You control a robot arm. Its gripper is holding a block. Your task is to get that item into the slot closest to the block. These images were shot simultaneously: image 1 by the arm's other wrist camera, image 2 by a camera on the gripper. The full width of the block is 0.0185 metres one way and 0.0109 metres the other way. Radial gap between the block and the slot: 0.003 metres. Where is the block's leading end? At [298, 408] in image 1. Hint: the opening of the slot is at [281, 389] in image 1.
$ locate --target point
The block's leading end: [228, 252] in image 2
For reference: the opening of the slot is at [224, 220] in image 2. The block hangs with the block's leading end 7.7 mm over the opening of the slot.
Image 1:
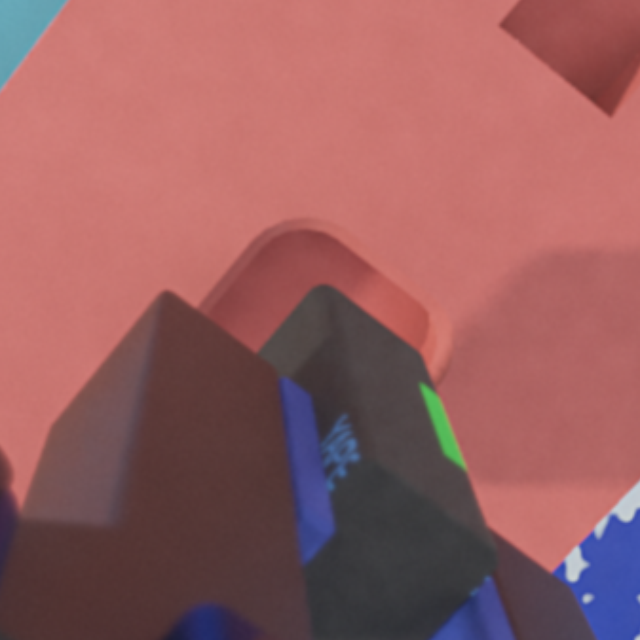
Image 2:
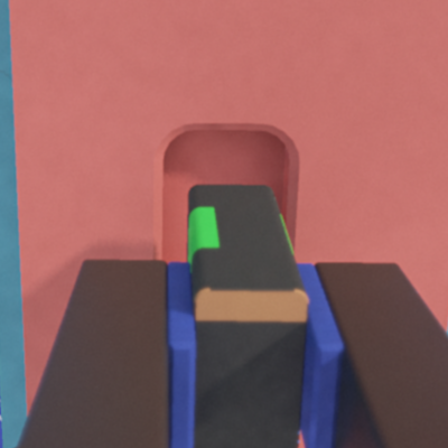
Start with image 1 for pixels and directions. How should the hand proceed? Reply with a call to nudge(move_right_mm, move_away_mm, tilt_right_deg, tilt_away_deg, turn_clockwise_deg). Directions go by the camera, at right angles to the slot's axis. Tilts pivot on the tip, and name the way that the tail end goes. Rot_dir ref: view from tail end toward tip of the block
nudge(-1.1, 1.2, 0, -1, 0)
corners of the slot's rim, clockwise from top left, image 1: [296, 210], [461, 338], [267, 556], [106, 439]
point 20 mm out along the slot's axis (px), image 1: [292, 489]
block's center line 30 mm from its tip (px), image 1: [327, 592]
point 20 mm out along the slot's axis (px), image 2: [236, 277]
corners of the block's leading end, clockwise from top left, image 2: [187, 183], [274, 184], [267, 317], [185, 316]
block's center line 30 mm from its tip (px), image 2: [245, 360]
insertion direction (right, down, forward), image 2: [0.01, -0.35, 0.94]
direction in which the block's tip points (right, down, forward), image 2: [0.02, -0.35, 0.94]
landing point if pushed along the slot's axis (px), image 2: [224, 231]
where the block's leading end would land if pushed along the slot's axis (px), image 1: [293, 374]
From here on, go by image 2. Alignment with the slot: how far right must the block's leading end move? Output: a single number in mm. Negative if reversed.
0.3
